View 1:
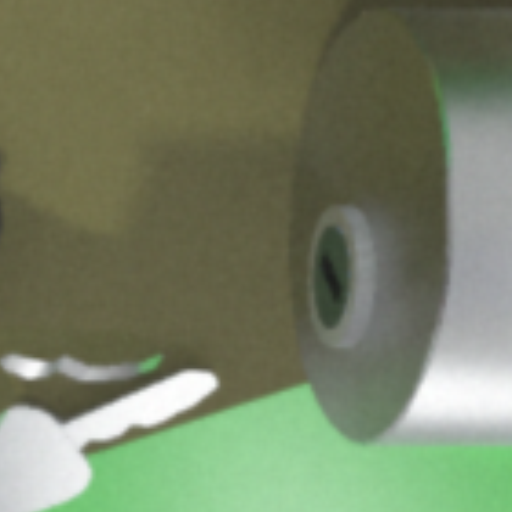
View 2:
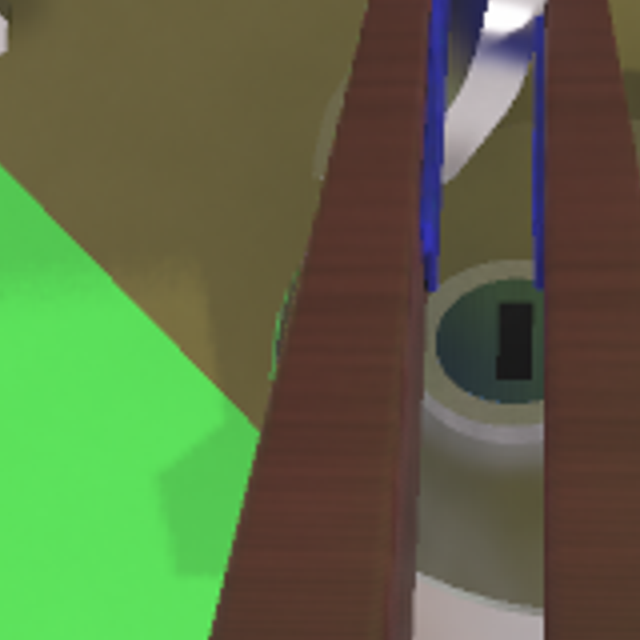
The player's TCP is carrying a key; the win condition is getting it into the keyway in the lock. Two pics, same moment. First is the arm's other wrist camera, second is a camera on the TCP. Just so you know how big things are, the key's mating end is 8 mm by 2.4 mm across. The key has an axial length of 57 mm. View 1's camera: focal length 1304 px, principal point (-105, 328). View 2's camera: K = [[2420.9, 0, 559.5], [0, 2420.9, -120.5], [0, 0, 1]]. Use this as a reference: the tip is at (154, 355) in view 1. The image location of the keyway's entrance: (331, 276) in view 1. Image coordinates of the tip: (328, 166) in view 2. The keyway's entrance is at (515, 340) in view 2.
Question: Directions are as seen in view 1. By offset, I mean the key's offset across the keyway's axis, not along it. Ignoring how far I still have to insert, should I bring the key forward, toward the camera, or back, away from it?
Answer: I should bring it forward.

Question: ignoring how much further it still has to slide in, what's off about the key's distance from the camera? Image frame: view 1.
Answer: it's too far

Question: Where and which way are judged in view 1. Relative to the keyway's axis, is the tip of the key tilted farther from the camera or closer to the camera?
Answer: Farther

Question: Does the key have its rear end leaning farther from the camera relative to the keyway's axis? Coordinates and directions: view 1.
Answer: No
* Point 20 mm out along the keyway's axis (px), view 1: (181, 275)
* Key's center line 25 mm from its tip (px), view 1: (7, 353)
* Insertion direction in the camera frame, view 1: [1.00, 0.01, 0.01]
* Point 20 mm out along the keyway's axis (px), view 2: (508, 182)
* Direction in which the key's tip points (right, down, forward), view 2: [-0.30, 0.44, 0.84]
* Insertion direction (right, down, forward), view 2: [0.02, 0.77, 0.64]
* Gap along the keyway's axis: 21.3 mm
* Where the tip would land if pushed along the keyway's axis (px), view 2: (347, 334)
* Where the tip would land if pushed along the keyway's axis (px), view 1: (305, 356)
